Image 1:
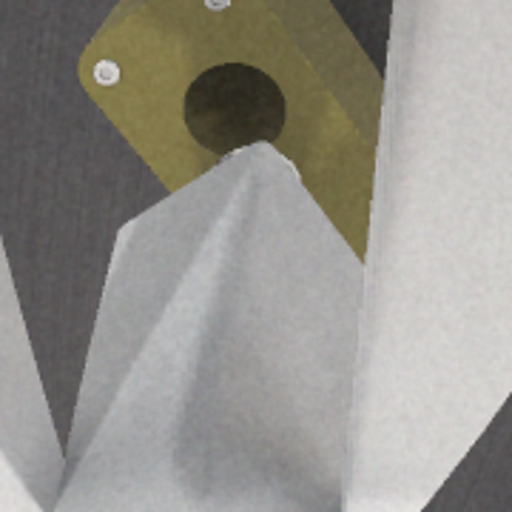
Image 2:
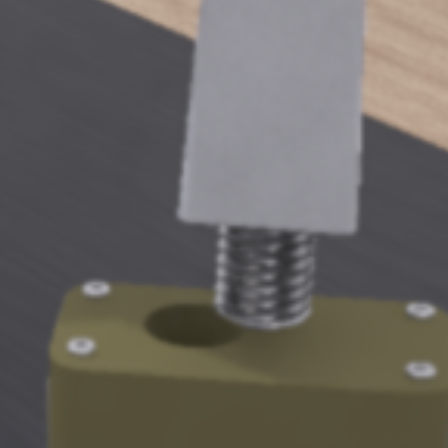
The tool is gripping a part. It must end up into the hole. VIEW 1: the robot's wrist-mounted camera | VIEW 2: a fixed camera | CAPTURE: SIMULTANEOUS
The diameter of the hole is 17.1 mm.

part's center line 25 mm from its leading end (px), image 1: [240, 266]
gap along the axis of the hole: 5.2 mm
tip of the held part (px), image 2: [262, 310]

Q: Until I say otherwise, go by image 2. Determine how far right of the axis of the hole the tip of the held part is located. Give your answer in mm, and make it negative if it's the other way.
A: 11.3

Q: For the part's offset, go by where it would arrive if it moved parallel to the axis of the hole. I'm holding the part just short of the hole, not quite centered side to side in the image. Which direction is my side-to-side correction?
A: Leftward.
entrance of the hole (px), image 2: [194, 325]
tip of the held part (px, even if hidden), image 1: [255, 185]
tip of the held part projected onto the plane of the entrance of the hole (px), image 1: [258, 171]

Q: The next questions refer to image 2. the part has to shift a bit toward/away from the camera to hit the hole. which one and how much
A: away, 3.8 mm

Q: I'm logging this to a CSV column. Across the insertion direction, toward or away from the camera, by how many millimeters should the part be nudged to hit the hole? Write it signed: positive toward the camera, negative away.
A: -3.8
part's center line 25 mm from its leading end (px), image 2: [272, 172]
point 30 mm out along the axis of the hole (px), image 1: [210, 193]
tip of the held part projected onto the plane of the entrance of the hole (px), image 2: [261, 338]
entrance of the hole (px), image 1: [234, 110]
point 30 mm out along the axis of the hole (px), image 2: [199, 161]
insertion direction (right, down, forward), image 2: [0.04, 0.91, 0.41]

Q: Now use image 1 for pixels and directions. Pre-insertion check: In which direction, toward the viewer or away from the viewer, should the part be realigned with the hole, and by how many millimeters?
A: Toward the viewer, 10.1 mm

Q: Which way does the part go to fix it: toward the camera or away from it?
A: Toward the camera, 10.1 mm.
